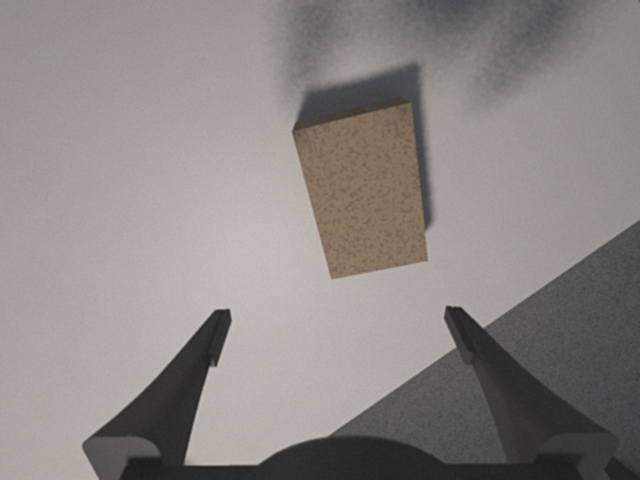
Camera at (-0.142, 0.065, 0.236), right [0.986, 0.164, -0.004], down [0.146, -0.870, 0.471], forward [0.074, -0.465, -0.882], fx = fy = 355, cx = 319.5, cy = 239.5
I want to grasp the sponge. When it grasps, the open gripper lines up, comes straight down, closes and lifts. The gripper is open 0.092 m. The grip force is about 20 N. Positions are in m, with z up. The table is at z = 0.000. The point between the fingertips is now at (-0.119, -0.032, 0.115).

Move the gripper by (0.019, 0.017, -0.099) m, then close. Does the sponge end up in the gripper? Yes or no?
Yes

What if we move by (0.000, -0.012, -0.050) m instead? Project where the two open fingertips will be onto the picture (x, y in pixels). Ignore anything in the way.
(250, 272) and (410, 270)

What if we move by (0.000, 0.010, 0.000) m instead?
(231, 296) and (450, 293)

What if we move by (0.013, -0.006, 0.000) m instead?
(261, 328) and (468, 326)

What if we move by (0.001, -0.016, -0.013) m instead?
(239, 322) and (427, 320)
